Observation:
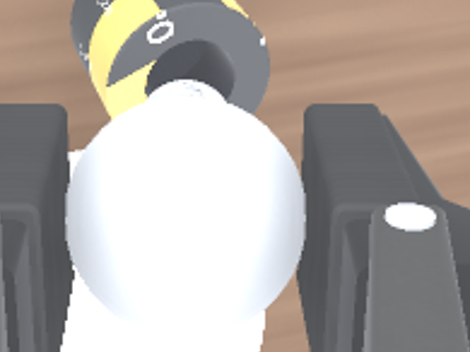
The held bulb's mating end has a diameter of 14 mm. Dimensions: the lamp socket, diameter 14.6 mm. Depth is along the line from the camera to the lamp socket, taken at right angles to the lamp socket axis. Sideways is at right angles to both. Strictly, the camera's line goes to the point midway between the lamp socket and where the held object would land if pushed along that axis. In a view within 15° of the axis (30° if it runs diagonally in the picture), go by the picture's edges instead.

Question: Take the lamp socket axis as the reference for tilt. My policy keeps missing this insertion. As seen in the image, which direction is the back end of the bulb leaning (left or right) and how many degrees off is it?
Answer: Left, 10.8 degrees

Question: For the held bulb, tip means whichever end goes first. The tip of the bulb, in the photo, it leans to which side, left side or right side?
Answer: right

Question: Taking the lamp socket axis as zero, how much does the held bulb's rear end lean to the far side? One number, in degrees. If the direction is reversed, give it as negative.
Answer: -17.4

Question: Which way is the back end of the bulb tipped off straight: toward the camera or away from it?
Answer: The back end is tipped toward the camera.

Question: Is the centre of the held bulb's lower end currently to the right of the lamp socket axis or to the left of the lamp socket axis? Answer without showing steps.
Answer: left
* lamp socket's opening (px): [190, 83]
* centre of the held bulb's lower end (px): [185, 122]
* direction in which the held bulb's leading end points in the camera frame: [0.00, -0.39, 0.92]
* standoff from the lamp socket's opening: 9.9 mm
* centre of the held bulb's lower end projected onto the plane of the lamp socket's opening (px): [165, 90]
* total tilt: 20.4°
